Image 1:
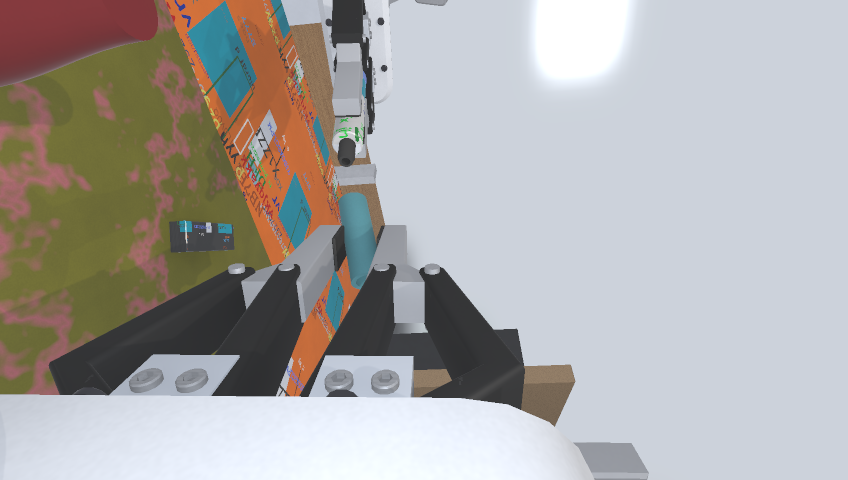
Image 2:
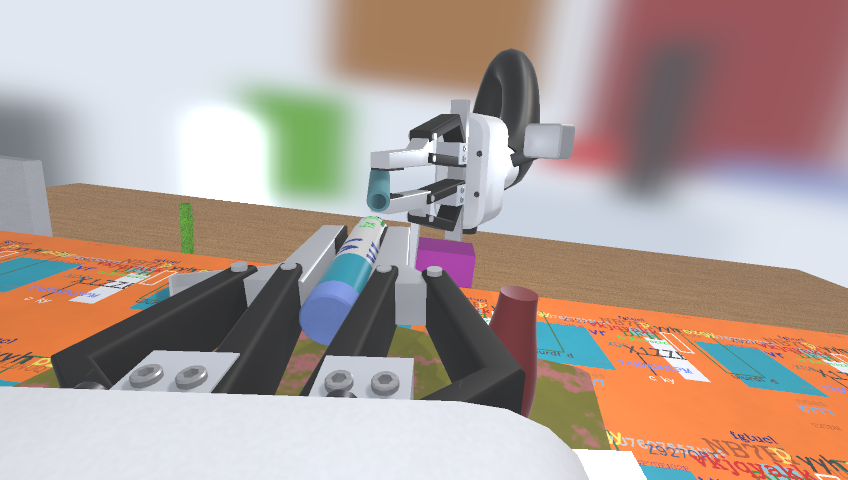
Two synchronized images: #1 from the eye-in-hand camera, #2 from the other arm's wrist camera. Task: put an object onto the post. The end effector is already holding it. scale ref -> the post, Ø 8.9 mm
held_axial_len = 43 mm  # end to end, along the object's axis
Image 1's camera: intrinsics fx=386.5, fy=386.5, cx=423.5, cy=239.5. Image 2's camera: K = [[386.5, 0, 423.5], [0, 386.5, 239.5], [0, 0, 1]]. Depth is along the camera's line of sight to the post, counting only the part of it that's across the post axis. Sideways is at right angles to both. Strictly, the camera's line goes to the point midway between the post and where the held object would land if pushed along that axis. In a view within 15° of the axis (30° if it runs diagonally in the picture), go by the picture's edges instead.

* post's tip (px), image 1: (345, 161)
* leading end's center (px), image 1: (352, 201)
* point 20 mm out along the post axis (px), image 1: (343, 187)
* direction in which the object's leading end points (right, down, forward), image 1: [-0.24, -0.79, 0.56]
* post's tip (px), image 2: (376, 223)
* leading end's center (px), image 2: (378, 201)
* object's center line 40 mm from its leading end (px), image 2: (379, 176)
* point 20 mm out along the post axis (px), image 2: (381, 212)
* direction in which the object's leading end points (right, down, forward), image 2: [0.08, 0.49, -0.87]
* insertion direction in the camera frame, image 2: [-0.03, 0.34, -0.94]
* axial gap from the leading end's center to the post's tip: 27.4 mm
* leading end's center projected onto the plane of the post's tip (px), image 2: (370, 214)
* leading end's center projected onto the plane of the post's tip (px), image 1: (355, 165)

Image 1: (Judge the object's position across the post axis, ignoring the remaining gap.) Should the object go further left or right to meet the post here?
left

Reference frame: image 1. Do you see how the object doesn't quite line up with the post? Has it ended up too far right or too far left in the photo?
It's ended up too far right.

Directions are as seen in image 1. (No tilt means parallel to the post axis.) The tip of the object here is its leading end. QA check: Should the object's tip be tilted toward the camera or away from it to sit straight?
The tip should be tilted 4° away from the camera.

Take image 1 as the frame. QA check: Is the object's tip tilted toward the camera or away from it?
The tip is tilted 4° toward the camera.

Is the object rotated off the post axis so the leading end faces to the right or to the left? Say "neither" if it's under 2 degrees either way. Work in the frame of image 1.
left

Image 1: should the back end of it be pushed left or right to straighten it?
left

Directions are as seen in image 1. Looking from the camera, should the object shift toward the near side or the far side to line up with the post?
Near side

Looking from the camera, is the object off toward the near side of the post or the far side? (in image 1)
Far side
